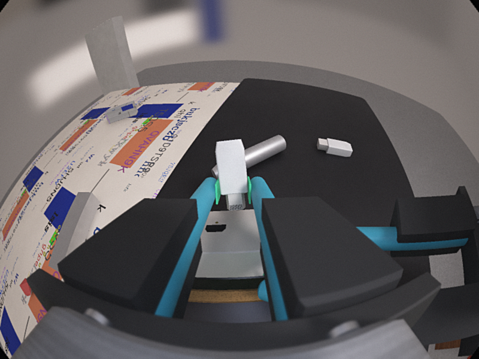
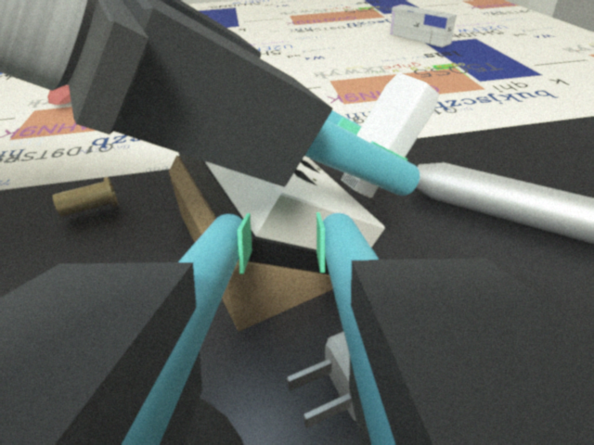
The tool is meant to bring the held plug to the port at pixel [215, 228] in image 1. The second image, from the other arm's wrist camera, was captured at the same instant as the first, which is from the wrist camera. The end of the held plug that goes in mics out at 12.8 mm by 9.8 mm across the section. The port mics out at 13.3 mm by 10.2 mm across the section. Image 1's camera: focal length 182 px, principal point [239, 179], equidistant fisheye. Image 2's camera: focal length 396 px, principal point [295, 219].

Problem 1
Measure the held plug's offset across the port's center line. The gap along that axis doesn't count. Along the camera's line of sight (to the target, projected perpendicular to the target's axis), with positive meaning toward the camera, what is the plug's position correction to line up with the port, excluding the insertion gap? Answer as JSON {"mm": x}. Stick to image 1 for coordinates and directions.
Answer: {"mm": 15.5}

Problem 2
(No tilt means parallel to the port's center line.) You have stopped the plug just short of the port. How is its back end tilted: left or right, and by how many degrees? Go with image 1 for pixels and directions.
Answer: Left, 2.6°

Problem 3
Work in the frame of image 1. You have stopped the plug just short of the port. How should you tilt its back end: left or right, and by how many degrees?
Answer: Right, 2.6°

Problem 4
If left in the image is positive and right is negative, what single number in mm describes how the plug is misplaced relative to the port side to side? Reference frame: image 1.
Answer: -15.2 mm

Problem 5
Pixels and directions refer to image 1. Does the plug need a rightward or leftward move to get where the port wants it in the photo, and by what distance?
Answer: Leftward, 15.2 mm

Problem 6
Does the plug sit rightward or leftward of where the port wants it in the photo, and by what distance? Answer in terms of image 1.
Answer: Rightward, 15.2 mm
